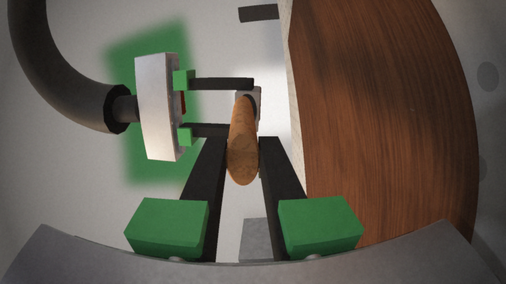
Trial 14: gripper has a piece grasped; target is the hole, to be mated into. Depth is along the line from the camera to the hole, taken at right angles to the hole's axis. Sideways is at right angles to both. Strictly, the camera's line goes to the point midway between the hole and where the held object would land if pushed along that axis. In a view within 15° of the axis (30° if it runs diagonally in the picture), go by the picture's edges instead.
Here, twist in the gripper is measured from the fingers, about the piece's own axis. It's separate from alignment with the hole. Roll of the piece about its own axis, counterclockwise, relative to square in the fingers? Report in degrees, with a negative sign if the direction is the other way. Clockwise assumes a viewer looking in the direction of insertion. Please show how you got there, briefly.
Across its tip, its midline runs from (233, 114) to (251, 114)
Square in the fingers, that would run from (233, 114) to (251, 114)
So it's rolled about 0°
Final answer: 0
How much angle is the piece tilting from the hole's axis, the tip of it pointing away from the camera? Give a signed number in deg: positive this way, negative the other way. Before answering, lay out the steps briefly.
Tip at (242, 114)
50 mm back along its center line: (242, 134)
If it were straight, that would be at (236, 130)
The difference has a component of 1.9 px away from the camera
At about 1.14 px/mm, that's 1.9 / 1.14 = 1.7 mm
Its tail end leans asin(1.7 / 50) = 2° that way, so its tip points toward the camera
Final answer: -2
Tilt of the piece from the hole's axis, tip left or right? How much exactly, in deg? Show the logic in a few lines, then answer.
Tip at (242, 114)
50 mm back along its center line: (242, 134)
If it were straight, that would be at (236, 130)
The difference has a component of 7.1 px right
At about 1.22 px/mm, that's 7.1 / 1.22 = 5.8 mm
Its tail end leans asin(5.8 / 50) = 7° that way, so its tip points left
Final answer: Left, 7 deg
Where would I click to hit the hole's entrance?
(246, 112)
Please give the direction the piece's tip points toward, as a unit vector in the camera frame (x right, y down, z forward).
[-0.07, -0.48, 0.88]
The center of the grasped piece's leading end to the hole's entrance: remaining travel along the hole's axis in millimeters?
Can't tell exactly when looking along the axis: probably 7 to 29 mm. A side view would help.
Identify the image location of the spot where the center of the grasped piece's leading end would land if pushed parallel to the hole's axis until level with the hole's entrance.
(243, 112)
